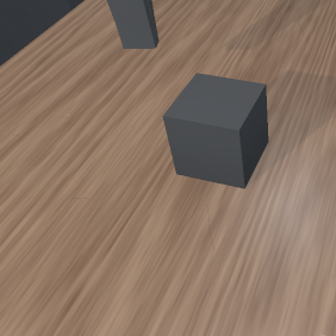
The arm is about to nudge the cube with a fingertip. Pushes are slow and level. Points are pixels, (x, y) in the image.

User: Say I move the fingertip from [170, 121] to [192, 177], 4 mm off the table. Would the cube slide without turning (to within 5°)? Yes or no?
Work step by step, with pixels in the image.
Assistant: In the image, it goes mostly down.
The center of mass is at [220, 130]. Projected to the push's height, it's at [223, 152].
The push's line passes left of the center of mass.
Pushing down, left of the center of mass, turns it counterclockwise.
Answer: No
